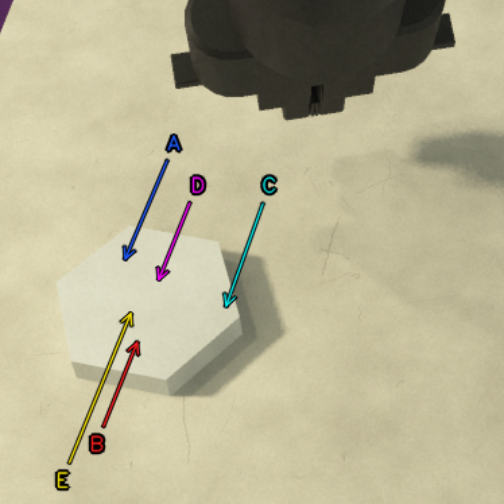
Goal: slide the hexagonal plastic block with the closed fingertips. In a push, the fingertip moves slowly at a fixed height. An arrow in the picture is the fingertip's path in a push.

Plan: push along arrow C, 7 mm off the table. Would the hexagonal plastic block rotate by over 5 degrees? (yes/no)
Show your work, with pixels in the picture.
The push goes from (262, 203) to (226, 305).
In the picture, it goes mostly down.
The center of mass is at (149, 308).
The push's line passes right of the center of mass.
Pushing down, right of the center of mass, turns it clockwise.
Answer: yes
